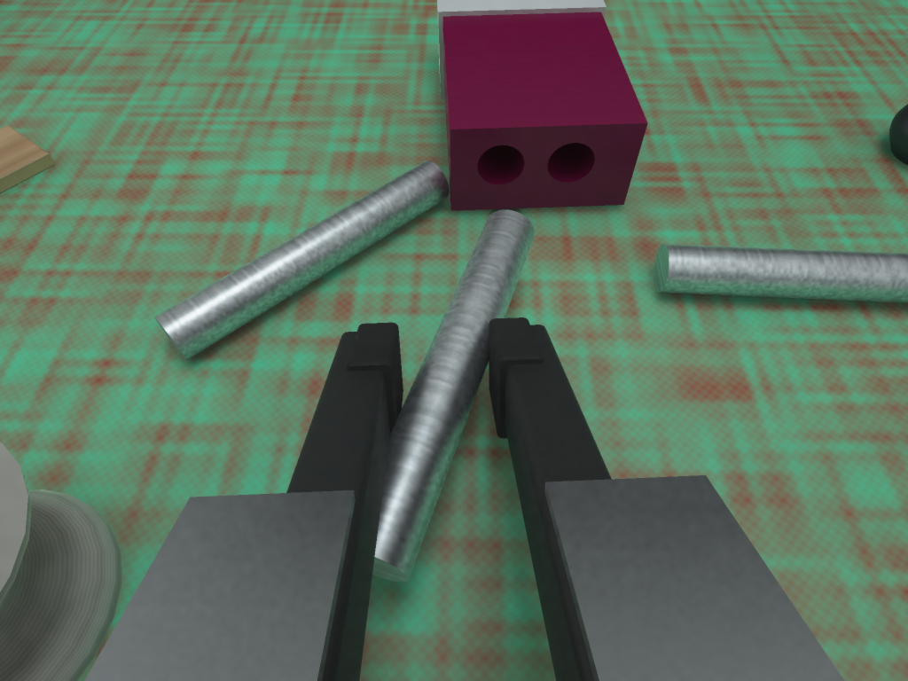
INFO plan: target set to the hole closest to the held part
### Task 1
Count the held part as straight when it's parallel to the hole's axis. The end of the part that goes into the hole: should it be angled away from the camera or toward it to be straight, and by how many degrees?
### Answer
Toward the camera, 5°
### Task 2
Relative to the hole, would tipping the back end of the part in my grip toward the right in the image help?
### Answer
Yes
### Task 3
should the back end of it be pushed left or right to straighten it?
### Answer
right
